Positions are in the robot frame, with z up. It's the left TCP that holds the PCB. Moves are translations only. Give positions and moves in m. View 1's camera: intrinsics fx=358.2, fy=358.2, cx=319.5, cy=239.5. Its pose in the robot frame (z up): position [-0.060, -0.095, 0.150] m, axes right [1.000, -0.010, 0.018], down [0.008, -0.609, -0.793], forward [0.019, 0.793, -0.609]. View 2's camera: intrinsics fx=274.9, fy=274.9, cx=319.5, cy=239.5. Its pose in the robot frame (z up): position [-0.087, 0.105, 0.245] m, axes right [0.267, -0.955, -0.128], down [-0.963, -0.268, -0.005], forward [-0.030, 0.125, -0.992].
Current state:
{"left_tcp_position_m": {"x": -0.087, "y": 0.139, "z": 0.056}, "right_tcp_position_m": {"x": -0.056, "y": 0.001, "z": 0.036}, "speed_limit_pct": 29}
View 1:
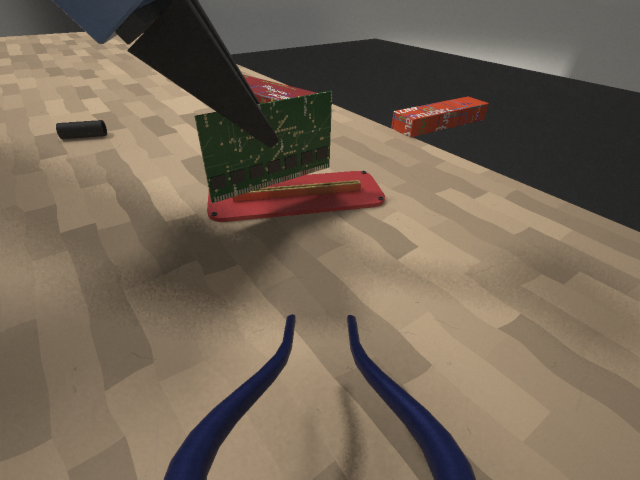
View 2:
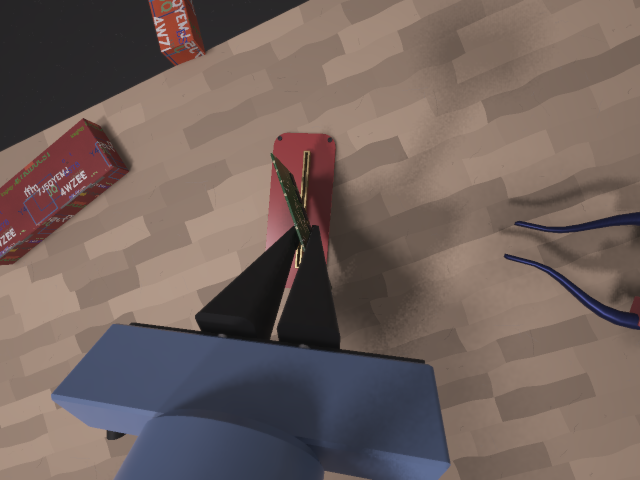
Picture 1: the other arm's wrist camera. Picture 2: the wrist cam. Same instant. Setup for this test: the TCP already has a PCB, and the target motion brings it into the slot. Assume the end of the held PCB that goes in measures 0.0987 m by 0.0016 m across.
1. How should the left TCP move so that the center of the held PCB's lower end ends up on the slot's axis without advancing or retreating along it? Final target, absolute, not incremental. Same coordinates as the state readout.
{"x": -0.071, "y": 0.154, "z": 0.056}
